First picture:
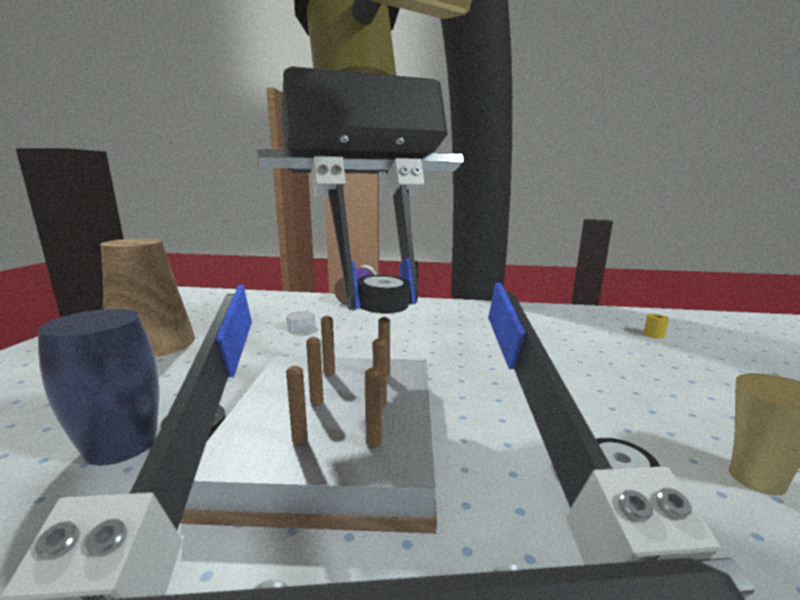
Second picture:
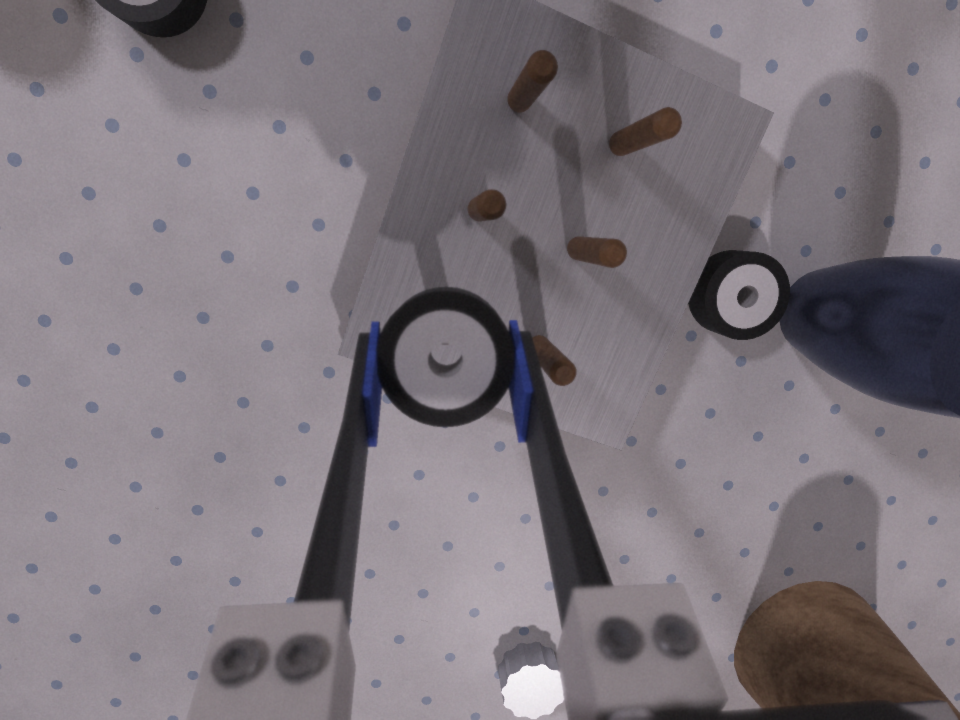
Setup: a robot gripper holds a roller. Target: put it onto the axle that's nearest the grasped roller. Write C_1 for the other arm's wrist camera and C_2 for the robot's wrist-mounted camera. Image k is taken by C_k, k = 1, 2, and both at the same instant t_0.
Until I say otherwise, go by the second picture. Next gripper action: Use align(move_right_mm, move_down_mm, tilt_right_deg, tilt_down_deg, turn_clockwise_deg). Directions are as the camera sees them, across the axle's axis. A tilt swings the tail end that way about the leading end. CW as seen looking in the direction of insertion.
align(-0.1, -3.4, 3, 2, 0)
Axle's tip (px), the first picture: (384, 317)
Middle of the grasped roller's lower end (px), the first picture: (382, 305)
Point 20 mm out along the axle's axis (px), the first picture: (384, 286)
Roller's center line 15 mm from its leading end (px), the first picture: (383, 282)
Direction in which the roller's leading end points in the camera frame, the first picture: [-0.06, 0.94, 0.33]
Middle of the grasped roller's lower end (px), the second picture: (446, 349)
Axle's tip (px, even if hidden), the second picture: (445, 331)
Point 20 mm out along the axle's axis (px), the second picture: (447, 346)
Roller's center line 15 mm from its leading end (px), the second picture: (445, 360)
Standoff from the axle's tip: 7.1 mm
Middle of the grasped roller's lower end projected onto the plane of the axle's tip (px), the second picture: (445, 343)
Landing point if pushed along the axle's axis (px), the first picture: (382, 316)
